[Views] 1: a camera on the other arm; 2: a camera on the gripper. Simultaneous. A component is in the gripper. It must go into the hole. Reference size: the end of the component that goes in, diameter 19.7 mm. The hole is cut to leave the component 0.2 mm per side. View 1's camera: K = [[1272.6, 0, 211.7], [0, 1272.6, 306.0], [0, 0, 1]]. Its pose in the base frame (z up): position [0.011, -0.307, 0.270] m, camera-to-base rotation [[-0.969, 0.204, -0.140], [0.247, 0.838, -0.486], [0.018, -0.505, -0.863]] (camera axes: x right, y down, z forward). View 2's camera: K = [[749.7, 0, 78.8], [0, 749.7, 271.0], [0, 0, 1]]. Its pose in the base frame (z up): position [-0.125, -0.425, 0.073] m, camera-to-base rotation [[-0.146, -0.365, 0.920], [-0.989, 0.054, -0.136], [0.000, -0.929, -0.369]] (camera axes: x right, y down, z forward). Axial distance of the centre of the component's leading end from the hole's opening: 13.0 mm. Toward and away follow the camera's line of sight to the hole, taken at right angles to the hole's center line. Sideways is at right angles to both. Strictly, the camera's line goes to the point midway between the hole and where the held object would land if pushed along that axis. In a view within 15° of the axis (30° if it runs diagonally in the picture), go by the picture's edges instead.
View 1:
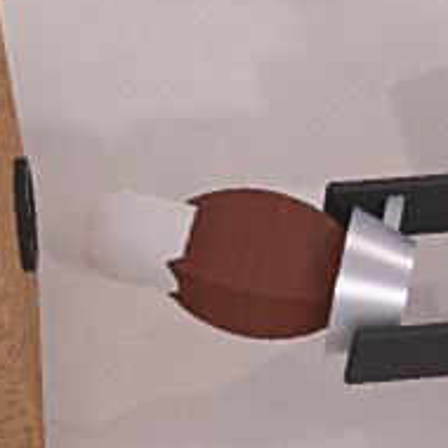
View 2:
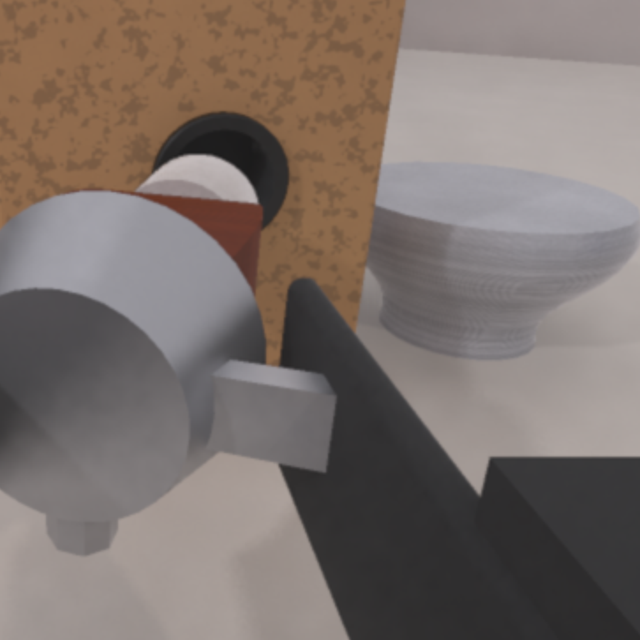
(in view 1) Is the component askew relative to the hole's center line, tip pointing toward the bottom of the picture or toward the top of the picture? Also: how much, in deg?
Up, 16°

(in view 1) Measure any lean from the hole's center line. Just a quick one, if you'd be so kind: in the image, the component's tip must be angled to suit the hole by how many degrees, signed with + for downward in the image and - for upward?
+16°

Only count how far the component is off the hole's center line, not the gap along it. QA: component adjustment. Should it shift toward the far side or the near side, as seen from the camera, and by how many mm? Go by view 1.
Far side, 3 mm

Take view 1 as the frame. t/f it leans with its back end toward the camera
true

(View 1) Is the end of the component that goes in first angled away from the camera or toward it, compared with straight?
away
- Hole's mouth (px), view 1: [32, 214]
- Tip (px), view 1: [92, 230]
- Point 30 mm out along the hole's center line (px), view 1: [167, 204]
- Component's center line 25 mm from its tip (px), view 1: [202, 252]
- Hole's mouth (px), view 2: [221, 183]
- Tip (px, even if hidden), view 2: [204, 205]
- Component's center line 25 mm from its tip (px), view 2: [171, 252]
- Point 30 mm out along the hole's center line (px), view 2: [256, 235]
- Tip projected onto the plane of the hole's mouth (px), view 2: [193, 185]
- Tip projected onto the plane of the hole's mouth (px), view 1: [33, 234]

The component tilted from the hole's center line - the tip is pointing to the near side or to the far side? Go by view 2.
Far side

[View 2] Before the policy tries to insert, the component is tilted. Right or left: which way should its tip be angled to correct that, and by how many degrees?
Left, 16 degrees

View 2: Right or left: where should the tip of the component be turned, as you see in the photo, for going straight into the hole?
left
